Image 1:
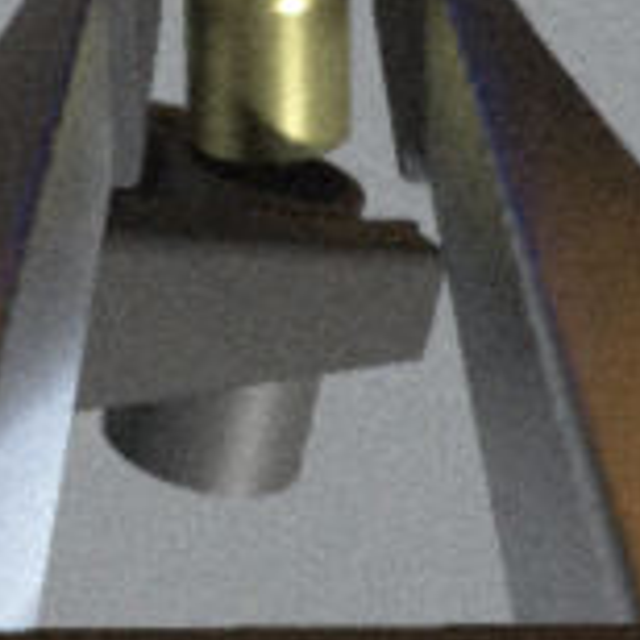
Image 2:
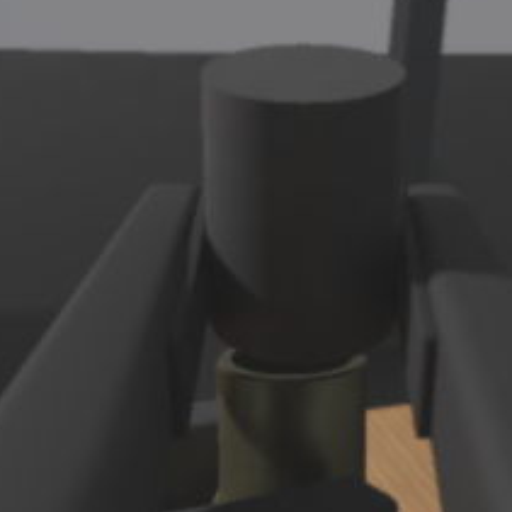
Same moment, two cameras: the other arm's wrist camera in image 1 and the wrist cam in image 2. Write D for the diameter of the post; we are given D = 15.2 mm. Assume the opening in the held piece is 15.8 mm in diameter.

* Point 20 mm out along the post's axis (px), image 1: (270, 335)
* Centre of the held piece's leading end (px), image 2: (302, 317)

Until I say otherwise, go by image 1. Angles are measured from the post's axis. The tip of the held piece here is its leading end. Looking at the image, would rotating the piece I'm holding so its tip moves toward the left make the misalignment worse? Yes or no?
No

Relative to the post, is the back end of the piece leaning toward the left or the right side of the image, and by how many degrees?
Toward the left side, 14 degrees

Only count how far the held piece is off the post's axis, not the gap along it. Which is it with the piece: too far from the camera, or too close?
Too far from the camera, 1 mm.
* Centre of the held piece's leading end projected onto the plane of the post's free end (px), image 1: (267, 124)
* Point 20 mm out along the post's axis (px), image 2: (288, 164)
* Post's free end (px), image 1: (268, 130)
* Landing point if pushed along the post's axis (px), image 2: (302, 355)
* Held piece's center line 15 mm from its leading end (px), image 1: (229, 324)
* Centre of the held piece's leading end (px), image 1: (267, 167)

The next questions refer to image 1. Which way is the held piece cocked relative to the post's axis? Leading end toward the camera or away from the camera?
Away

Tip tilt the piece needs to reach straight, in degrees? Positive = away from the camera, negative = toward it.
-7°
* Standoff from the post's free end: 4 mm
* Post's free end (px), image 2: (291, 357)
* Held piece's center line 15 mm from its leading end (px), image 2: (303, 183)
